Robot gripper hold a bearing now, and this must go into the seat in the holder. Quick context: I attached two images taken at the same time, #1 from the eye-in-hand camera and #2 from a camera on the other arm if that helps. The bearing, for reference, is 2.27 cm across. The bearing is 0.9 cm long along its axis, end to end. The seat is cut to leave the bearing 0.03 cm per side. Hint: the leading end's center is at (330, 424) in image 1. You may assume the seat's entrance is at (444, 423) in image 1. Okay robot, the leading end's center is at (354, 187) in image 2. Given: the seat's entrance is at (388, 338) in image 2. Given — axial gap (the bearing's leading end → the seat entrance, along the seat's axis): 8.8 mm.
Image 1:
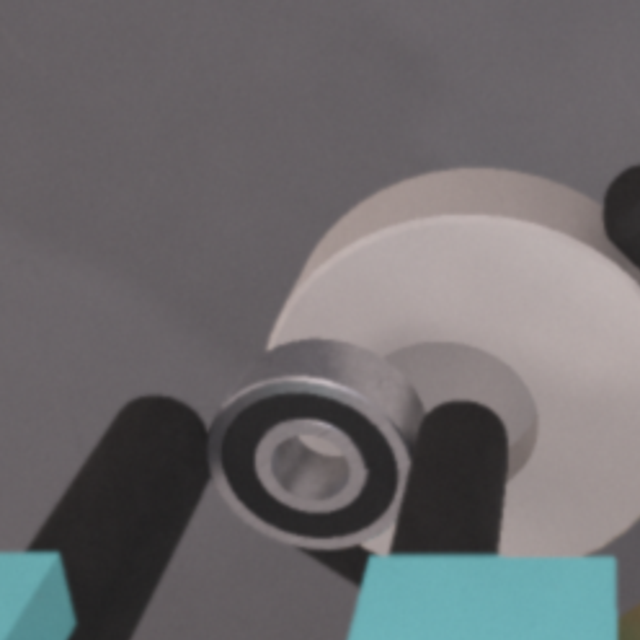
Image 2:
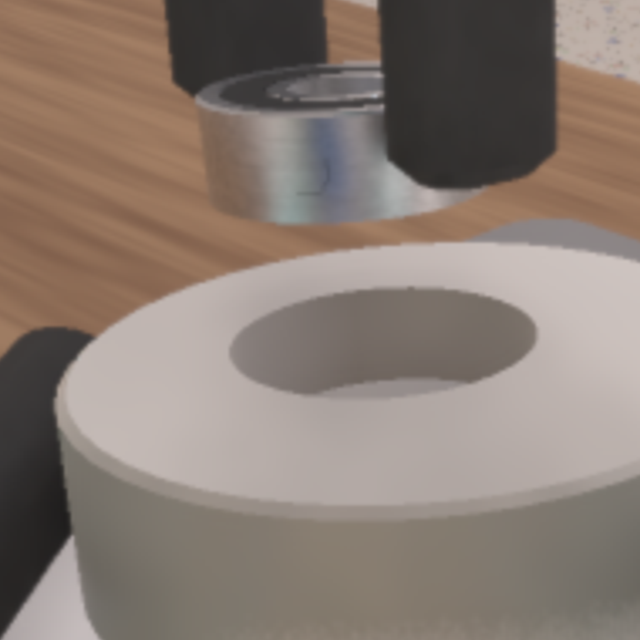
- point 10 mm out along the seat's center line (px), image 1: (435, 469)
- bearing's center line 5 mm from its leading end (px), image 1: (319, 449)
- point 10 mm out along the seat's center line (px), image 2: (381, 219)
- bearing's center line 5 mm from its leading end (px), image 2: (348, 129)
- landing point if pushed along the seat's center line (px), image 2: (360, 284)
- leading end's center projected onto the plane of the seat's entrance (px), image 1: (344, 386)
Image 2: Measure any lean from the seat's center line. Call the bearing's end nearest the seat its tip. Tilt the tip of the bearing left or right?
Left
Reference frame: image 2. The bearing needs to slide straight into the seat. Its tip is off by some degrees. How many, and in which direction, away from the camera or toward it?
3 degrees, toward the camera.
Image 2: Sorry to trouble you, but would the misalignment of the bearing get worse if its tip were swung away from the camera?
No
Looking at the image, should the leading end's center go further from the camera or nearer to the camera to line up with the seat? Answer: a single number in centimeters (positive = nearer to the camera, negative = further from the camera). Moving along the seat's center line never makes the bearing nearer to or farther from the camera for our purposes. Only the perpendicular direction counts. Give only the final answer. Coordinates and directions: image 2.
1.29
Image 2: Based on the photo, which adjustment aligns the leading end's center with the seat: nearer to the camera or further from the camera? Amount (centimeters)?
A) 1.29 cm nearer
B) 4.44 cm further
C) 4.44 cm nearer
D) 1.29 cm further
A
